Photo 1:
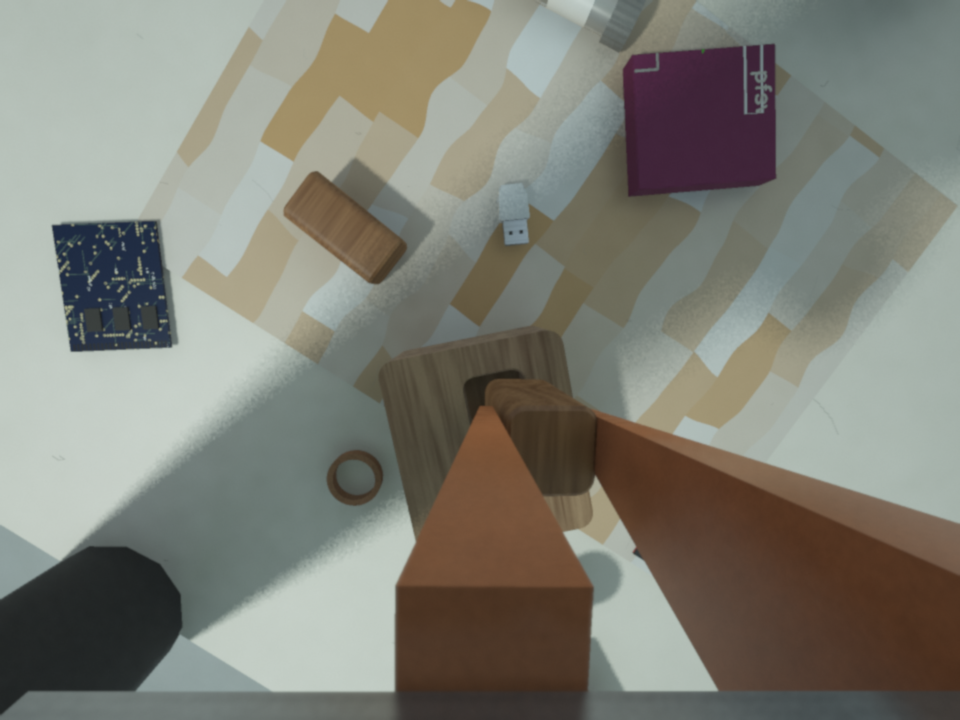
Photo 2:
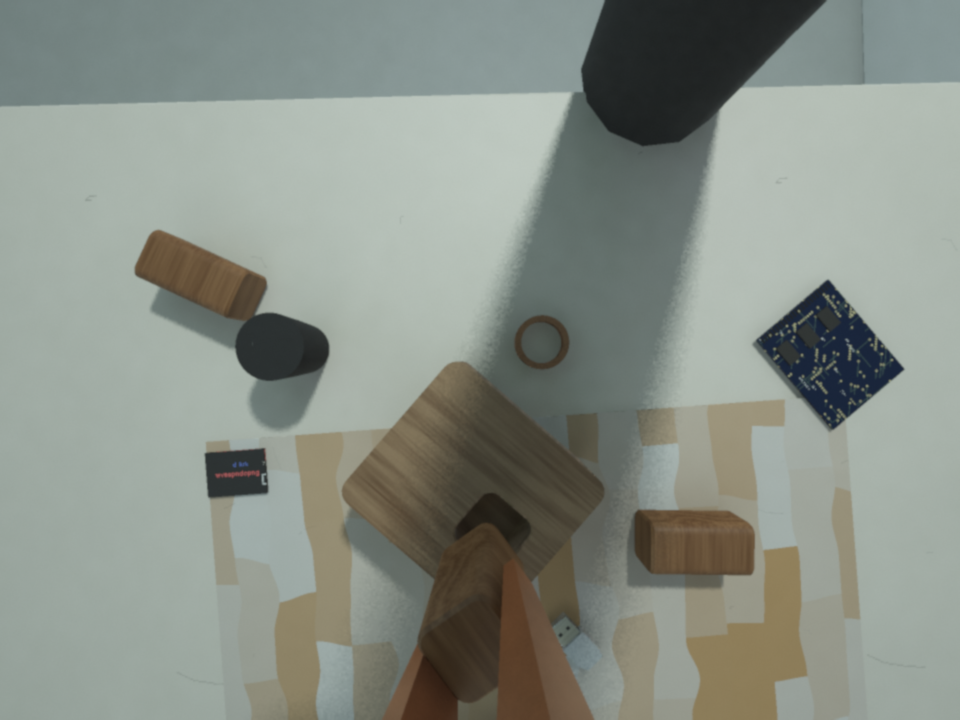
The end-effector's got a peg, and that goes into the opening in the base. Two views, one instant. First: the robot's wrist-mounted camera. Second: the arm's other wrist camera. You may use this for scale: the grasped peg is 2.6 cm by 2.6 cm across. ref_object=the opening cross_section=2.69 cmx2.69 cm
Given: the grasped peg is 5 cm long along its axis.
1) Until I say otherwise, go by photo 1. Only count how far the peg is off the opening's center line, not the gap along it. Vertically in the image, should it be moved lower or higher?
Lower

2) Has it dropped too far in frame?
No

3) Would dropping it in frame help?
Yes

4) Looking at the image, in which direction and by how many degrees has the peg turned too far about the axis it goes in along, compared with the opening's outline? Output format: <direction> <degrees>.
clockwise 13

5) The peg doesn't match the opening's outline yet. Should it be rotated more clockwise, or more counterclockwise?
It should be rotated more counterclockwise.

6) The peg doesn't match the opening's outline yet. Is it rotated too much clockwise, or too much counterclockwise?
It's rotated too much clockwise.

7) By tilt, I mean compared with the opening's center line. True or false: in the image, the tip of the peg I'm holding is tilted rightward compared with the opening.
False

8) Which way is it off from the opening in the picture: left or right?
Right

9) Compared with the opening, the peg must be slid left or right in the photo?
Left

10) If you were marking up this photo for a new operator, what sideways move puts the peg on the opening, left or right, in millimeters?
Left, 6.5 mm
